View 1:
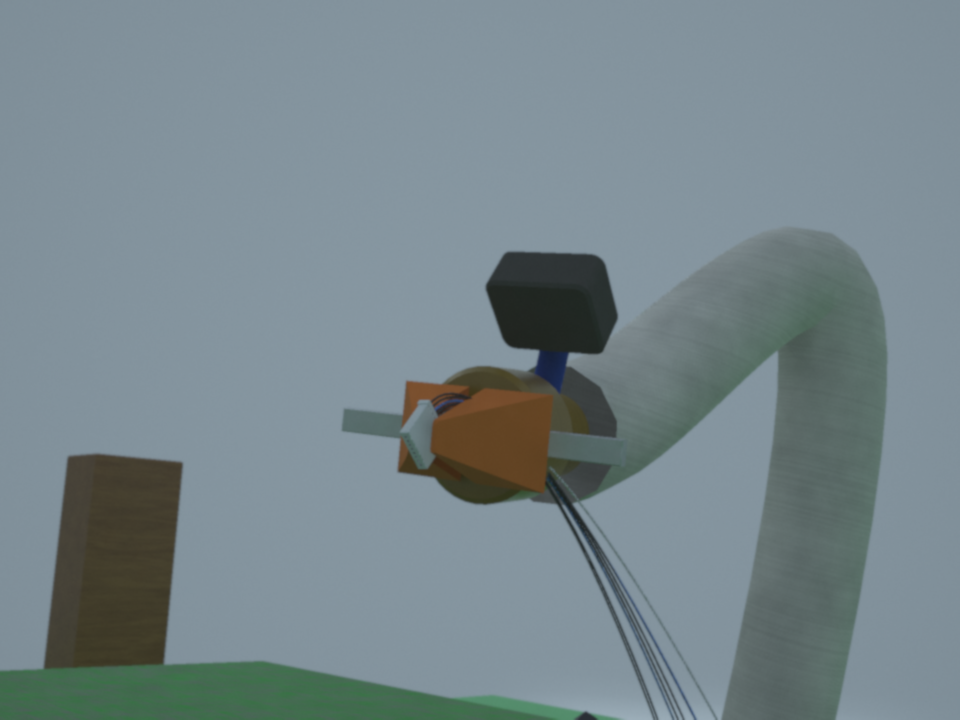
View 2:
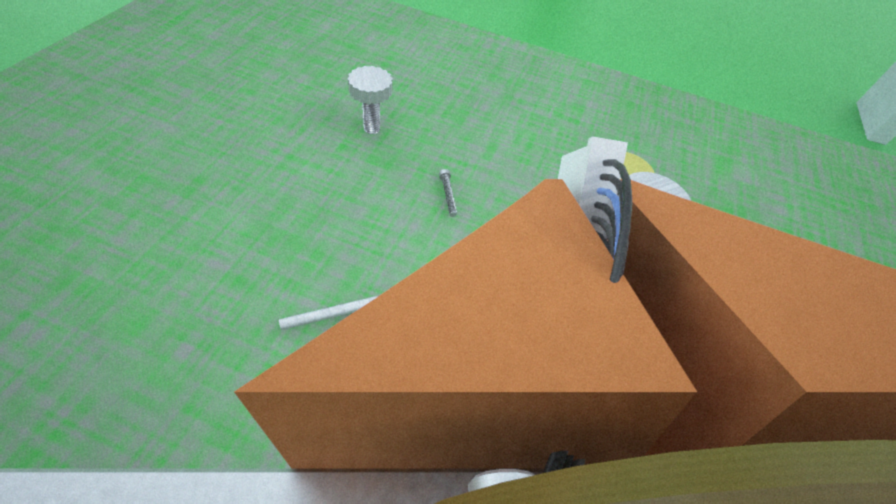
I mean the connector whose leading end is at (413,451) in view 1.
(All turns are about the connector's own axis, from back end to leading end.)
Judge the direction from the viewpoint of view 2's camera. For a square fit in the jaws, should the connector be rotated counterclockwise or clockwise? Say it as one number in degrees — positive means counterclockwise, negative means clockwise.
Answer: 9
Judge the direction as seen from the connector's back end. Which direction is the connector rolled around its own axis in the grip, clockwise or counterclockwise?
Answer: Clockwise
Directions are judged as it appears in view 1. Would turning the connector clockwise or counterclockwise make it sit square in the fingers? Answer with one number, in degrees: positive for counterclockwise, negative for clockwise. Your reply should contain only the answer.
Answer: -9
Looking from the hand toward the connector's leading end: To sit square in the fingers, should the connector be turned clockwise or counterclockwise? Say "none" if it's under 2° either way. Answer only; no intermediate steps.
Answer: Counterclockwise
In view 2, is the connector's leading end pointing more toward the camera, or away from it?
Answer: Away
